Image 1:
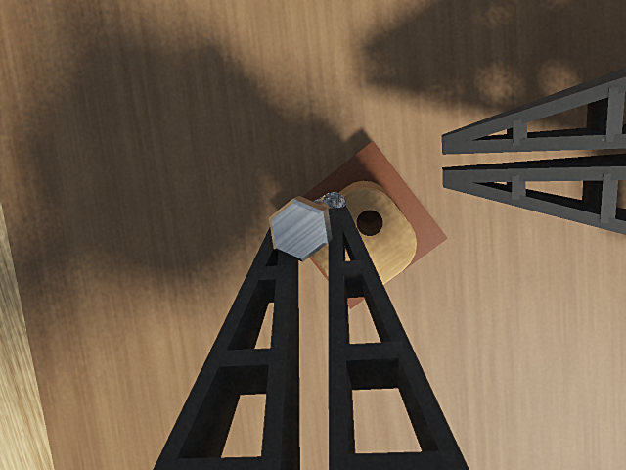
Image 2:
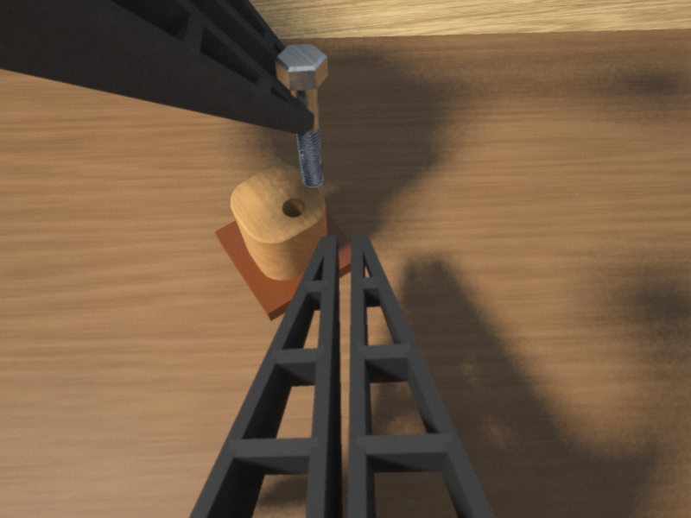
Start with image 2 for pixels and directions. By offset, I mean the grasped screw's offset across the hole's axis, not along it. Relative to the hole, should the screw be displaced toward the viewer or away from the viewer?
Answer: Toward the viewer
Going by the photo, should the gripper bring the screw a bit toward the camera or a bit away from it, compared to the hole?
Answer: A bit toward the camera, 9.5 mm.
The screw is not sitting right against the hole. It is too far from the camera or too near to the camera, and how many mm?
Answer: Too far from the camera, by 9.5 mm.
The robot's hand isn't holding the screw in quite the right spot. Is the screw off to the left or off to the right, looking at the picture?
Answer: It's off to the right.
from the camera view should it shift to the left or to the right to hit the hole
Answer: to the left
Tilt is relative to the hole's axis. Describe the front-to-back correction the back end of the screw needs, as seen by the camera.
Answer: Leaning toward the camera
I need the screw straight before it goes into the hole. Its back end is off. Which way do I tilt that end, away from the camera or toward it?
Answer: Toward the camera.
